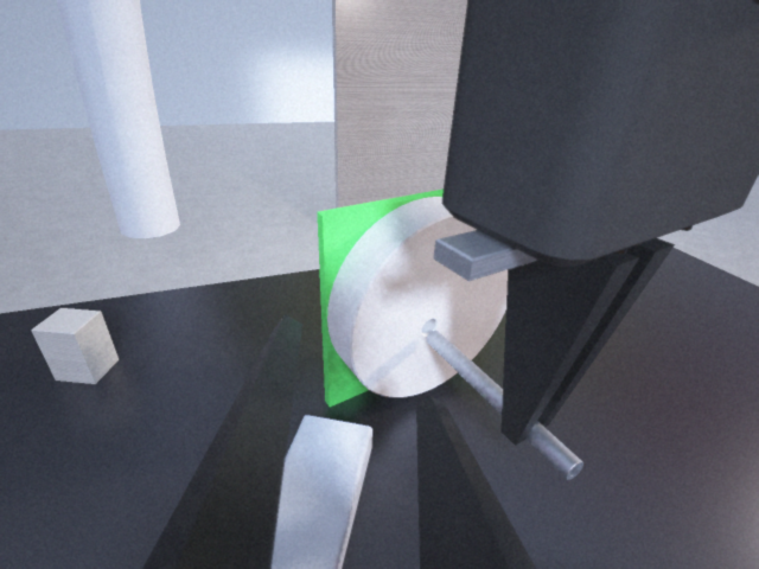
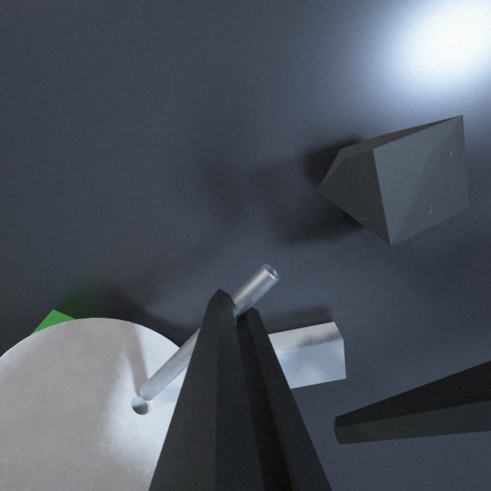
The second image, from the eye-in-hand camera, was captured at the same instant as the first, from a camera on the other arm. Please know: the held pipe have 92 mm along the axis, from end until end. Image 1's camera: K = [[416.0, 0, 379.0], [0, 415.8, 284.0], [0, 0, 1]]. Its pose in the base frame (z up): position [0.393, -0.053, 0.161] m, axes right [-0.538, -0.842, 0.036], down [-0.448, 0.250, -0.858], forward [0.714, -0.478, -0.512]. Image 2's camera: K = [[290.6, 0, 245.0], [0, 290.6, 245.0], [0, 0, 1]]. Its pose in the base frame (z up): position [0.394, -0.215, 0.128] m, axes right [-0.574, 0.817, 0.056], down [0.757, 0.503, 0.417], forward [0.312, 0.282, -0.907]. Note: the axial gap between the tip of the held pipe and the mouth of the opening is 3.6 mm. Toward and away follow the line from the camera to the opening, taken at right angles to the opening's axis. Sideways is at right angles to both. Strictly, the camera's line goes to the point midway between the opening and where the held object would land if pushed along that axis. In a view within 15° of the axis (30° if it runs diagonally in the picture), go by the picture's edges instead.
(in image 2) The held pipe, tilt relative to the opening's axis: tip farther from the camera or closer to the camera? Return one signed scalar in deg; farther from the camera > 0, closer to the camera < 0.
1
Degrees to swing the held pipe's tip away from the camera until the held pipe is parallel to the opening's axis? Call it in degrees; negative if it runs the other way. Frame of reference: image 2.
-1
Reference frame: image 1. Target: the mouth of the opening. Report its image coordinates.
[429, 327]
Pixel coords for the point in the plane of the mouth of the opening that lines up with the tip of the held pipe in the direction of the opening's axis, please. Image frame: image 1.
[428, 333]
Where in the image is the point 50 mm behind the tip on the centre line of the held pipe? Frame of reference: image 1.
[496, 396]
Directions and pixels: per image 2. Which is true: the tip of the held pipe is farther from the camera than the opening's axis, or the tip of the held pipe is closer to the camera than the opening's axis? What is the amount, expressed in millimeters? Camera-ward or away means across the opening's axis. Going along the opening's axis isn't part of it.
Farther, 3.7 mm
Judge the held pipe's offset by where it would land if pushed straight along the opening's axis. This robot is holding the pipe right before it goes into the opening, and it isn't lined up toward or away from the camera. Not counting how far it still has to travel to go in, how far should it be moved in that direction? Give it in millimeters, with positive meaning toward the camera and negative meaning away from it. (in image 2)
+3.7 mm
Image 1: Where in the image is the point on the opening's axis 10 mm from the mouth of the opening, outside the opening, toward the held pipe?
[441, 337]
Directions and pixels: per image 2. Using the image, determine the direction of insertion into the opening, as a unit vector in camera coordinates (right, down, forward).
[-0.57, 0.76, 0.31]
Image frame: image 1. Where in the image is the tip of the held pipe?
[433, 337]
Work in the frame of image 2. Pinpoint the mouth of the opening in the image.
[142, 403]
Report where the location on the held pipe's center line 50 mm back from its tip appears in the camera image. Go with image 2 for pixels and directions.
[208, 333]
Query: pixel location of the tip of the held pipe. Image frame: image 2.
[147, 392]
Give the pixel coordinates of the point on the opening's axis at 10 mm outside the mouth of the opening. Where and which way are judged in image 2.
[151, 391]
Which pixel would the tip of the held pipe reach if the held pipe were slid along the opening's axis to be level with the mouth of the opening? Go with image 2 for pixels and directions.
[144, 396]
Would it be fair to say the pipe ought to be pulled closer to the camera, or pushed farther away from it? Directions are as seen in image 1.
pulled
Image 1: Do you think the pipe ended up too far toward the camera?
No
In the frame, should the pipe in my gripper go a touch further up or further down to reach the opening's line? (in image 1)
up
